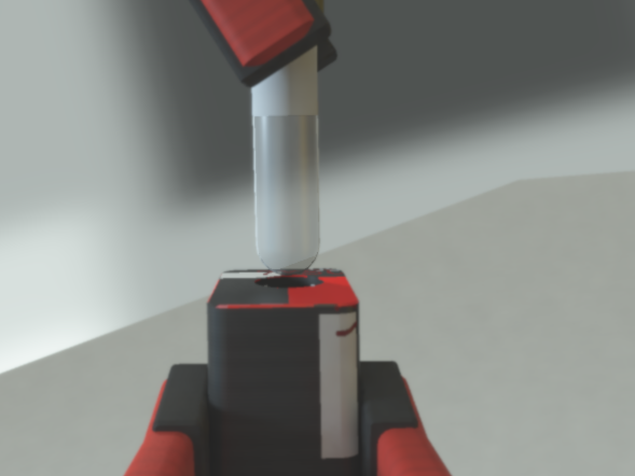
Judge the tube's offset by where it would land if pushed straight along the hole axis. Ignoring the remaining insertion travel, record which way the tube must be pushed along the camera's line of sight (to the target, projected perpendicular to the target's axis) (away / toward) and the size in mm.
Away, 2.2 mm
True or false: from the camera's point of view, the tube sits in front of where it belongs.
True
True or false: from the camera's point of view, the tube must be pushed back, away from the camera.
True
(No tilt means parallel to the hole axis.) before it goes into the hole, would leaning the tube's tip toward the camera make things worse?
no
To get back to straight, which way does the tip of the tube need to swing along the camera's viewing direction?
Toward the camera
